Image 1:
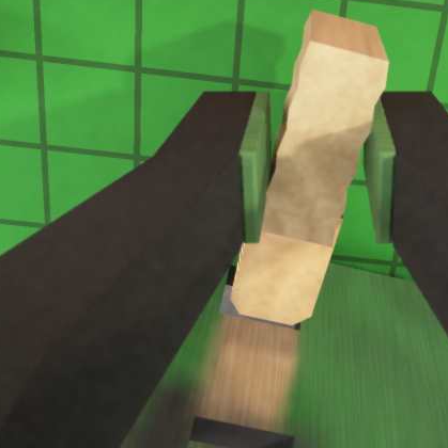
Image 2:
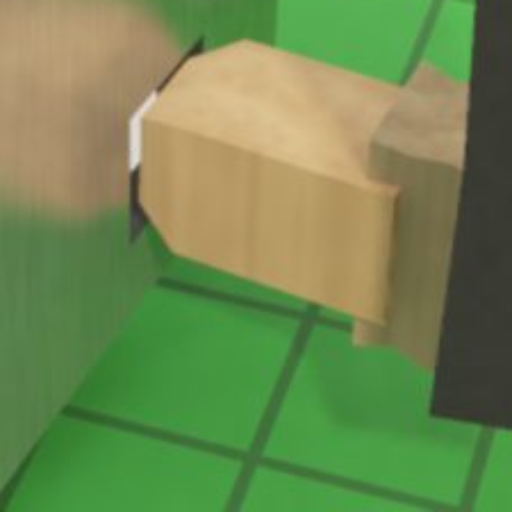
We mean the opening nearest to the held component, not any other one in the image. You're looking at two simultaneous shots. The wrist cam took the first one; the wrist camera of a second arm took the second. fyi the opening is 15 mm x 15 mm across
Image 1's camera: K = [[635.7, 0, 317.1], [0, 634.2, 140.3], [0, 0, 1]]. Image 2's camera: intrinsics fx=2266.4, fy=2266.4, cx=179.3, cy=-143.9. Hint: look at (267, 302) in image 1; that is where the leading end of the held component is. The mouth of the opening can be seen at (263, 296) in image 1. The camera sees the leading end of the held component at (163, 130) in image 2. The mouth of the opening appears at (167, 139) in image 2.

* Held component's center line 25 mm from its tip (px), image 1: (301, 189)
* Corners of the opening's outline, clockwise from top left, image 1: (230, 264), (302, 281), (300, 330), (218, 312)
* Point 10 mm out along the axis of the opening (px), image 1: (275, 253)
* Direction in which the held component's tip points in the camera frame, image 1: [-0.26, 0.89, 0.38]
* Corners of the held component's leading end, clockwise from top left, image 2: (188, 59), (186, 141), (139, 201), (140, 117)
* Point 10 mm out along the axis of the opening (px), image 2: (264, 171)
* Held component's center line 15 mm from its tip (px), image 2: (312, 178)
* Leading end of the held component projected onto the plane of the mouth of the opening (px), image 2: (162, 129)
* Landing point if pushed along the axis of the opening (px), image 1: (267, 303)

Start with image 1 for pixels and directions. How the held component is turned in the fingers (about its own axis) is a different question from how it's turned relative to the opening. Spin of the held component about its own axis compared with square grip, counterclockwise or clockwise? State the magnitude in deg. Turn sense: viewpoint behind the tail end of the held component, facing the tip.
0°

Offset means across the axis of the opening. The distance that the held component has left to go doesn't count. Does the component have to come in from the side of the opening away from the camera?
No

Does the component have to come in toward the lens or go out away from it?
out

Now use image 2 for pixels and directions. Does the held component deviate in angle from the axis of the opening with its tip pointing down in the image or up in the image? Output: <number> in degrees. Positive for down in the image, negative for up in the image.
0
